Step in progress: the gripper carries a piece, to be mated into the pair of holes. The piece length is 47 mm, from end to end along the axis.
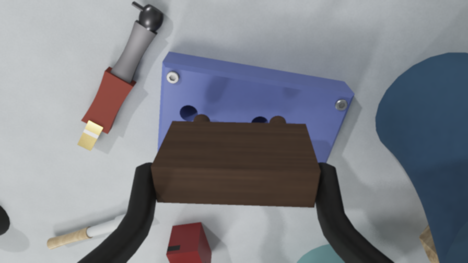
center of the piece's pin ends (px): [239, 121]
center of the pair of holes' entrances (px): [224, 118]
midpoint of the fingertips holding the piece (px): [235, 167]
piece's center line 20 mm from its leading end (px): [237, 145]
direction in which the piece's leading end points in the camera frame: [0.05, -0.51, 0.86]
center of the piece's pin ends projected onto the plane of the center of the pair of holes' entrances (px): [239, 114]

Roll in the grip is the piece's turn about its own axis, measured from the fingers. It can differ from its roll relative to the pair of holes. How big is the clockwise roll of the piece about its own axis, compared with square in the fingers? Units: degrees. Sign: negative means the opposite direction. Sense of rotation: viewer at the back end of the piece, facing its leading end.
0

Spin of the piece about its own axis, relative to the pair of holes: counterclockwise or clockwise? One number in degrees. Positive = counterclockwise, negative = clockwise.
10

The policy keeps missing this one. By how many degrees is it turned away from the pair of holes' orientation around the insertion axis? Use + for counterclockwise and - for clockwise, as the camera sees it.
10°

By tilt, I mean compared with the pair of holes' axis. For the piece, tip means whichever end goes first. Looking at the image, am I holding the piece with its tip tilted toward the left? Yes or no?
No

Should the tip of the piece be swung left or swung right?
It should be swung left.

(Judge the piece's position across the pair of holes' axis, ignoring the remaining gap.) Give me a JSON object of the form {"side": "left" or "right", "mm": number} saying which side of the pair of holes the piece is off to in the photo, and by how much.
{"side": "right", "mm": 7}

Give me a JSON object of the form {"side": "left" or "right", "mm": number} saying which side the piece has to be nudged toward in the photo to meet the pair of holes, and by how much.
{"side": "left", "mm": 7}

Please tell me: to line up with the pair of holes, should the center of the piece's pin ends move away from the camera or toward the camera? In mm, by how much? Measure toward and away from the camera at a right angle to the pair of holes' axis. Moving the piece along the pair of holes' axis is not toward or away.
away, 2 mm

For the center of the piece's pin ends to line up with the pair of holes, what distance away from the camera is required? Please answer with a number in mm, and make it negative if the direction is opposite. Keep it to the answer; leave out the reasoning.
2

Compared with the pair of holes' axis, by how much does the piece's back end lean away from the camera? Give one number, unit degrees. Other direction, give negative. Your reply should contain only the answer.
0
